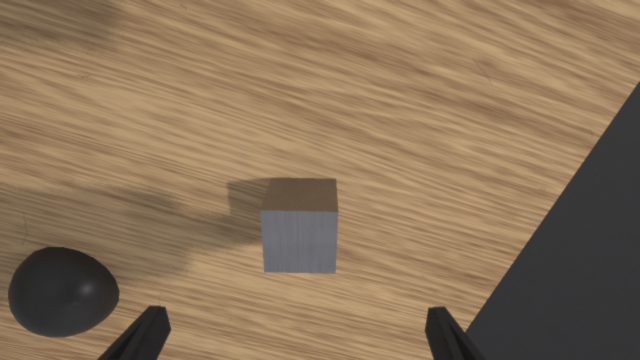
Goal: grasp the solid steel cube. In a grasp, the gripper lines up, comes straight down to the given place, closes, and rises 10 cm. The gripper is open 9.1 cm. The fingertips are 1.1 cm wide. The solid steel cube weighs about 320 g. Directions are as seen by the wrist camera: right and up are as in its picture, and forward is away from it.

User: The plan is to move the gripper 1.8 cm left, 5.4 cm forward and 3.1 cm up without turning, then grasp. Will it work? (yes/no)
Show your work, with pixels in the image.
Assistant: Open fingertips: [179, 215] and [358, 215]
Their height above the table: 1.5 cm
Way in: clear.
The fingers overlap it by 1.9 cm from their tips.
Width at the pads: 3.4 cm
Once gripped, the pads press on it head-on.
Weight: about 320 g
Center of mass: [301, 223], 0.3 cm horizontally from the middle of where it's gripped
The pads can hold that.
Answer: yes
